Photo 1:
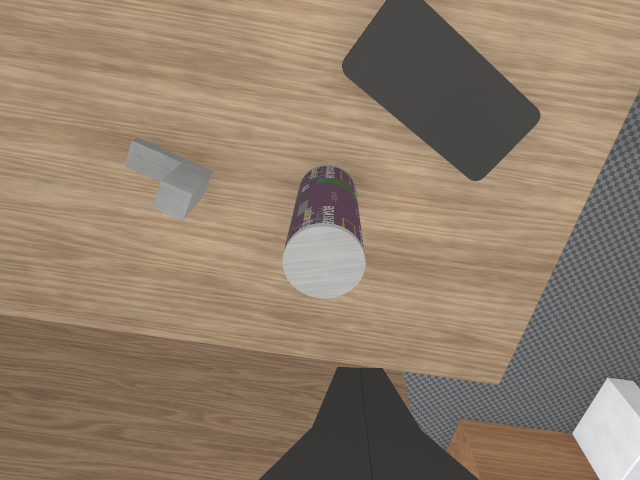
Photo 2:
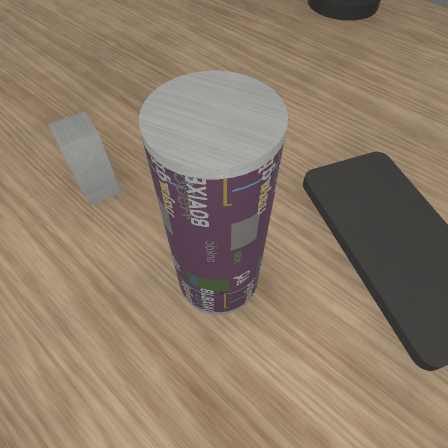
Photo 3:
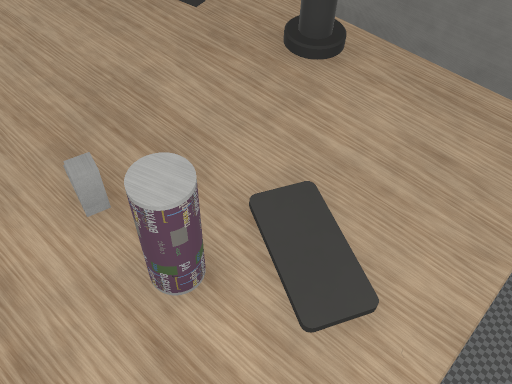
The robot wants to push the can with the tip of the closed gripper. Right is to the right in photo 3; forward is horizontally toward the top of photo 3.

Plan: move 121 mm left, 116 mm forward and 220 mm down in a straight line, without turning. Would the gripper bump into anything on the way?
No.
